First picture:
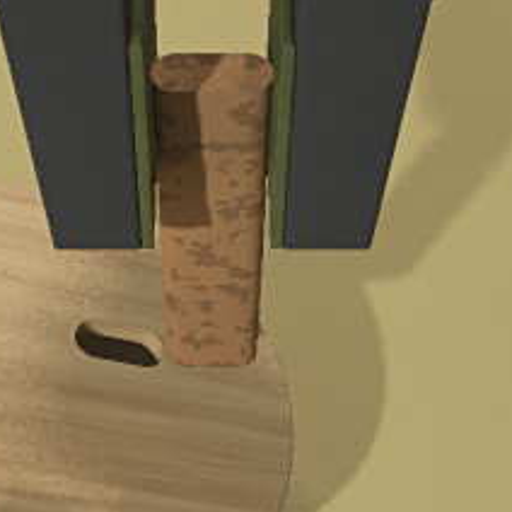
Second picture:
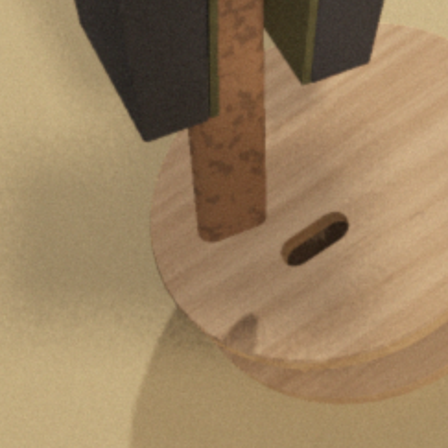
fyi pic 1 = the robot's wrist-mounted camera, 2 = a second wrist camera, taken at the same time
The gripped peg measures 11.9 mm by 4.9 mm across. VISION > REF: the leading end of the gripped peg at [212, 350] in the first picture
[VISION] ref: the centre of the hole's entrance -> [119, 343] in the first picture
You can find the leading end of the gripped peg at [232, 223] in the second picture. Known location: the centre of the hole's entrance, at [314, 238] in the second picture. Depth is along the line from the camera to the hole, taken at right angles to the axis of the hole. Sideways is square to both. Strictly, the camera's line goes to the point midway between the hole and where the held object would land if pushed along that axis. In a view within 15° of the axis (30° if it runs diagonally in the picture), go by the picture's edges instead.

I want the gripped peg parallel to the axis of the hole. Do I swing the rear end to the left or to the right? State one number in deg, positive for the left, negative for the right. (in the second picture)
21.6
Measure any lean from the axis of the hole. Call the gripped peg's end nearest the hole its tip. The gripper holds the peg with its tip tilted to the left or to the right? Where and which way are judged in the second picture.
The tip is tilted to the left.
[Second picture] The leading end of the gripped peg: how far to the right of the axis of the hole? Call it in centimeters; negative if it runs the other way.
-0.9
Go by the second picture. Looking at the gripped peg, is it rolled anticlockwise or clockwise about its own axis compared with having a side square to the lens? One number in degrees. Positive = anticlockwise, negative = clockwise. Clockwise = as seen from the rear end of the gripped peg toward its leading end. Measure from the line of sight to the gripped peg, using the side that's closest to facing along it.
22.6
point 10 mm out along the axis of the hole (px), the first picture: [143, 308]
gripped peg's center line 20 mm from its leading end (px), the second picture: [227, 137]
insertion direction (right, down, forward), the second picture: [0.38, 0.44, 0.82]
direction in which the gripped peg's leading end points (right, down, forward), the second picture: [0.04, 0.60, 0.80]
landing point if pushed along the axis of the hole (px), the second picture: [254, 251]
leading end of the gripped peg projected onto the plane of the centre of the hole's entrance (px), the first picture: [184, 385]
